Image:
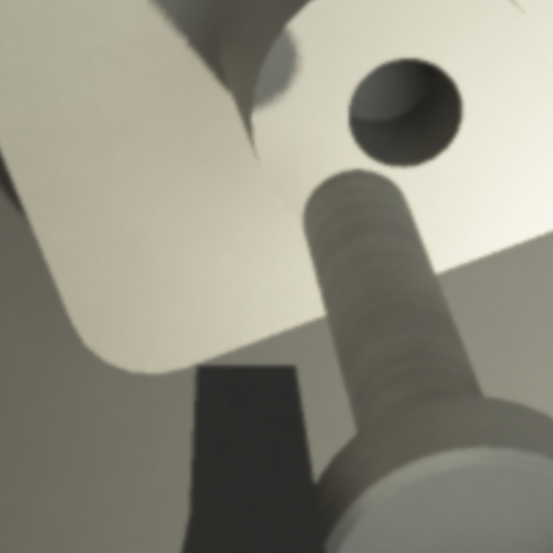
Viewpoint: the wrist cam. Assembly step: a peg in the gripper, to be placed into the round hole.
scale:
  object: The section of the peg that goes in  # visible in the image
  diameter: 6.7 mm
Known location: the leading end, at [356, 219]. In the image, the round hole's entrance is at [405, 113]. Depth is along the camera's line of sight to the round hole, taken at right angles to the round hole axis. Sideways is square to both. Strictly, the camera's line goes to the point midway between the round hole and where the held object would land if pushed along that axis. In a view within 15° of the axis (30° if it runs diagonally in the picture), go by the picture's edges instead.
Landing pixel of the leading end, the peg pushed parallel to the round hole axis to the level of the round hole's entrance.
[324, 152]
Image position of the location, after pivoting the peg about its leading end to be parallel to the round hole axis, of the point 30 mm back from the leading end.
[485, 488]
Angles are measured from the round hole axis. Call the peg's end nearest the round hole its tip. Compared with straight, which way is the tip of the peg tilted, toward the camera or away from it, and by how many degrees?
Away from the camera, 2°
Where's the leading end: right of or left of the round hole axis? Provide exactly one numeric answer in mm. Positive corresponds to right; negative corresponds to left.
-6.0
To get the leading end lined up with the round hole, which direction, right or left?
right
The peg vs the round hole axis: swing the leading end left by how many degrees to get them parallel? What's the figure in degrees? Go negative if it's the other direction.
3
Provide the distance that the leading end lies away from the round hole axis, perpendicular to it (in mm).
6.0 mm
